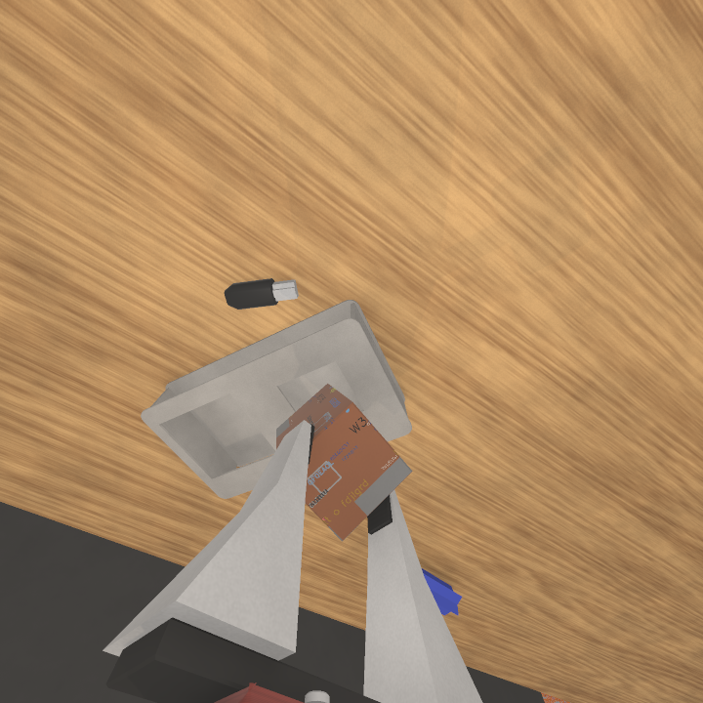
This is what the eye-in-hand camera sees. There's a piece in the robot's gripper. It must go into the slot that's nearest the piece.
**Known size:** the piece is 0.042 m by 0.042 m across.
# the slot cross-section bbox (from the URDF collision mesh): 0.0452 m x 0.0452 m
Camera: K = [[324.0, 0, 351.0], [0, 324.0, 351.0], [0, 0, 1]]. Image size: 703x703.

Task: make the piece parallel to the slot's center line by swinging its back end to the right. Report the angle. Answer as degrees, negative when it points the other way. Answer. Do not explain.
-9
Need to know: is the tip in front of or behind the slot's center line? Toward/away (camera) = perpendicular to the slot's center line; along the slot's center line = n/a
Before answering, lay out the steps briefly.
Tip at (324, 429), slot at (321, 398)
Gap along the axis ≈ 25.2 mm
Pushed straight in, it lands at (326, 405)
Its miss has a component of 5.8 px away from the viewer
Scale that way ≈ 1.15 px/mm
Offset = 5.8 / 1.15 = 5.0 mm
=> behind
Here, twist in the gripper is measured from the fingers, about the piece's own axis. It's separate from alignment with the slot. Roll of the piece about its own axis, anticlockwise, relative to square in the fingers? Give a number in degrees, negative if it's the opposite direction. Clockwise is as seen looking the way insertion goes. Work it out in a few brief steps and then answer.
Across its tip, its midline runs from (299, 451) to (347, 407)
Square in the fingers, that would run from (303, 455) to (344, 404)
So it's rolled about 9° clockwise
=> -9
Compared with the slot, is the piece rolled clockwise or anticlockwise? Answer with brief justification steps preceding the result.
Across its tip, its midline runs from (299, 451) to (347, 407)
Matched to the slot, that would run from (295, 446) to (351, 412)
So it's rolled about 12° anticlockwise
=> anticlockwise
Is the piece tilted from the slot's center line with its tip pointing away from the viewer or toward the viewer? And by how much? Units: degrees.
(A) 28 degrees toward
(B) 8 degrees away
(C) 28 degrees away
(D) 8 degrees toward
C
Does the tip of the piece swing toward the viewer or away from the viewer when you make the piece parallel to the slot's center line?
toward
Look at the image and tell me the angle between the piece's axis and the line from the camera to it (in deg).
16 degrees
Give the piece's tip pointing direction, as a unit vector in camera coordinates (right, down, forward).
[-0.22, -0.02, 0.98]
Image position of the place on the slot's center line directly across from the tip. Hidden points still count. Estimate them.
(318, 422)
